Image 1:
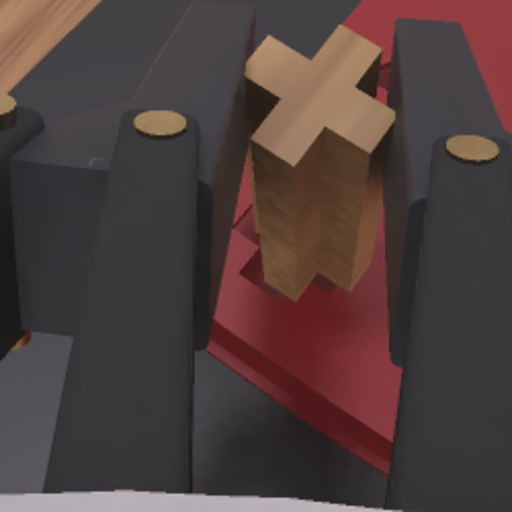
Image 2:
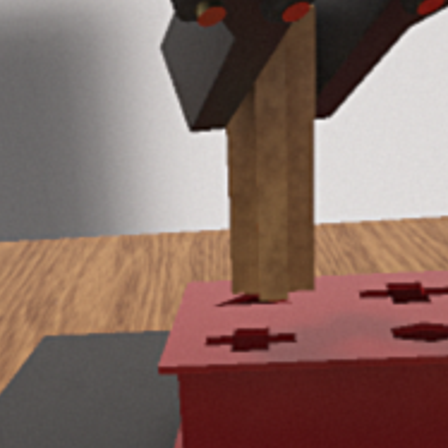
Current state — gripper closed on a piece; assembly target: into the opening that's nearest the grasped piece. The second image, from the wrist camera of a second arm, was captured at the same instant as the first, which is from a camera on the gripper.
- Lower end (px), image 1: (312, 247)
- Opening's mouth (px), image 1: (294, 242)
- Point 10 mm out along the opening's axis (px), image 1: (295, 218)
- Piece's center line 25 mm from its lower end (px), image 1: (314, 185)
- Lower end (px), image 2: (273, 288)
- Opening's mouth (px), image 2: (250, 339)
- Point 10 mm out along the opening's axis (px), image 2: (248, 292)
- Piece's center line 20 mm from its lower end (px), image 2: (271, 187)
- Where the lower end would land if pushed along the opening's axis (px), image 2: (274, 341)
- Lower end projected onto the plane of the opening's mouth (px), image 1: (310, 272)
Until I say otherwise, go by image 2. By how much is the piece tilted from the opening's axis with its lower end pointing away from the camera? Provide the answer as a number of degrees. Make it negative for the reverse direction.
3
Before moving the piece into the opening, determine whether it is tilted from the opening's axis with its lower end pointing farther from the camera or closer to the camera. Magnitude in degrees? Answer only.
3° farther
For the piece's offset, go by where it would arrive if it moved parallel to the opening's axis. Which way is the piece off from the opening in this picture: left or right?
right
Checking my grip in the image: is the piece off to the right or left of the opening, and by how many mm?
Right, 5.0 mm
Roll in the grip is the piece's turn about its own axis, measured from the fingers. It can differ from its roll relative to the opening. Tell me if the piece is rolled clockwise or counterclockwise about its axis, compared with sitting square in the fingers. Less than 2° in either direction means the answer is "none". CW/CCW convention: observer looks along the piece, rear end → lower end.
Clockwise
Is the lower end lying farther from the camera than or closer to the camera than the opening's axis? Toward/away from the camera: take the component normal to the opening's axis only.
Closer
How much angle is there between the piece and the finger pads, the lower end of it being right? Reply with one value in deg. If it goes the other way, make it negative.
1
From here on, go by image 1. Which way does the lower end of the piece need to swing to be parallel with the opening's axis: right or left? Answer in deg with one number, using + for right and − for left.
-1
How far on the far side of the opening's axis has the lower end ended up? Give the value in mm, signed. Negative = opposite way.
-5.0
